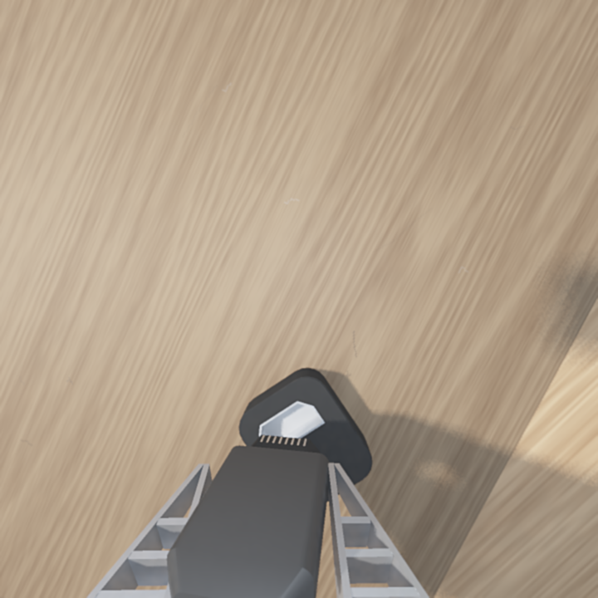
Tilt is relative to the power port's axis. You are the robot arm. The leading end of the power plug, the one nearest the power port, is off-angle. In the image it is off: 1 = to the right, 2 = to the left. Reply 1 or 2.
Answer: 1
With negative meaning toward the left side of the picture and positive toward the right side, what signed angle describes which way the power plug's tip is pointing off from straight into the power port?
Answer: +7°
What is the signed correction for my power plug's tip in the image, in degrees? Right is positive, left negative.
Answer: -7°
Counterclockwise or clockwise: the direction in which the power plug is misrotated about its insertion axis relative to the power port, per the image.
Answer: clockwise
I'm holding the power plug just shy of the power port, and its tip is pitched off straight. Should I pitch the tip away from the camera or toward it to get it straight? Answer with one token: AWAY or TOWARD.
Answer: AWAY
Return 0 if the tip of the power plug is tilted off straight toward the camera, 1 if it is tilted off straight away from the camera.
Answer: 0
